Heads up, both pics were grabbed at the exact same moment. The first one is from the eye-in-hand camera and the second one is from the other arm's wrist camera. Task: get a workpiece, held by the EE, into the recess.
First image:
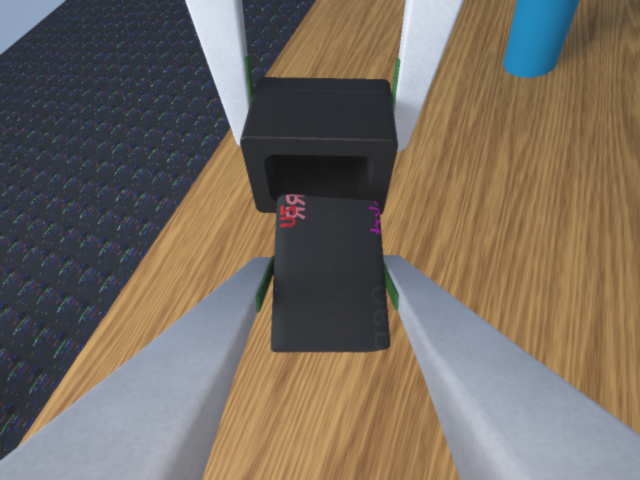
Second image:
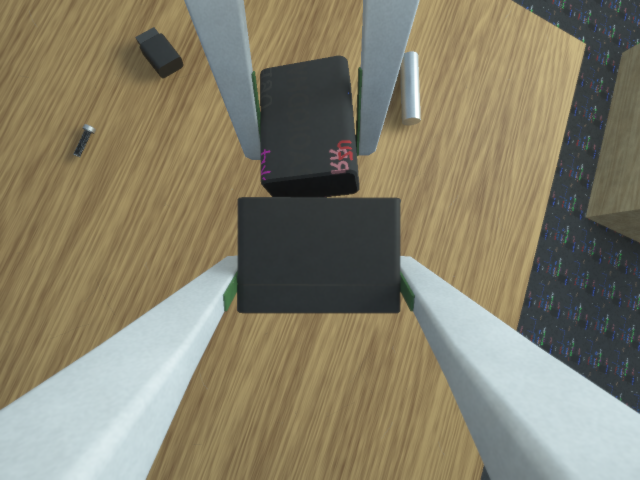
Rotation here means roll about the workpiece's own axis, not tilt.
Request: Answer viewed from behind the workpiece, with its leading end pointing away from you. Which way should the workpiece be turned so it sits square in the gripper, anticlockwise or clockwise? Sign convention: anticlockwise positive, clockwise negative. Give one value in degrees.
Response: 11

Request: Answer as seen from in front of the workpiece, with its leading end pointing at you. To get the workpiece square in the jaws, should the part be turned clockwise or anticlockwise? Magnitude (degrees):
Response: 11° clockwise

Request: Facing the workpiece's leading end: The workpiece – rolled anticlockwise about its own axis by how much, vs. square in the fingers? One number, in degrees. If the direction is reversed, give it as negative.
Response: 11

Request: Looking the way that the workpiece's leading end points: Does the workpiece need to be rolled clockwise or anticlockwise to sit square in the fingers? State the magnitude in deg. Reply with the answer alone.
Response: 11° anticlockwise
